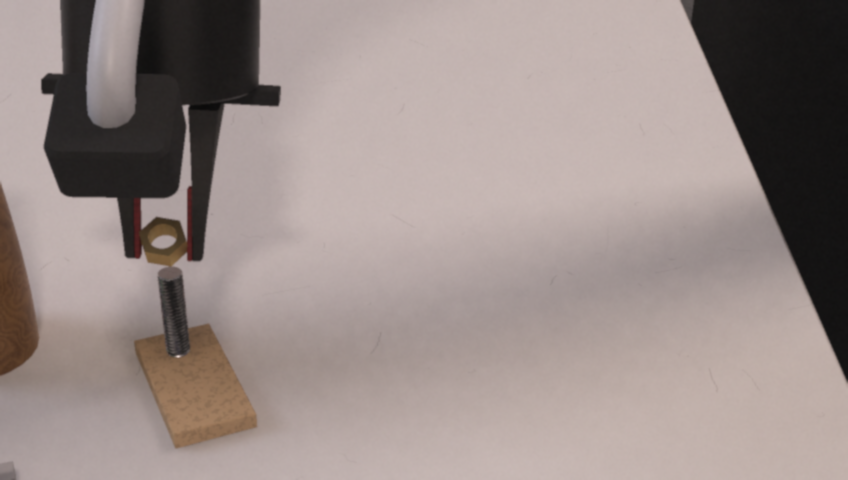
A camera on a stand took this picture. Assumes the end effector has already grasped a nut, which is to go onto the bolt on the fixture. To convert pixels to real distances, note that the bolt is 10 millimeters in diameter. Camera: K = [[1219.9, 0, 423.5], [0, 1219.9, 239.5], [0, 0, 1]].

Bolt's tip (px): (169, 272)
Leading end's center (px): (164, 247)
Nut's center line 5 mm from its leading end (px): (163, 240)
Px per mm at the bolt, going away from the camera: 1.3
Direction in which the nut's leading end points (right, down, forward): [-0.08, 0.51, 0.86]
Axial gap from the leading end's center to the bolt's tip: 12.2 mm
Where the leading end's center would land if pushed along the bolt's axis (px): (167, 273)
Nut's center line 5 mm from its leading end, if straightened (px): (163, 236)

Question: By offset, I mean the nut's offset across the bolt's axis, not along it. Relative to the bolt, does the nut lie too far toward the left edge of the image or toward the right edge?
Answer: It lies too far toward the left edge.

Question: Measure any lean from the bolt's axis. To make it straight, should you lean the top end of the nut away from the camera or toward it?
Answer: away

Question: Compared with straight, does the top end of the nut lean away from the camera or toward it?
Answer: toward
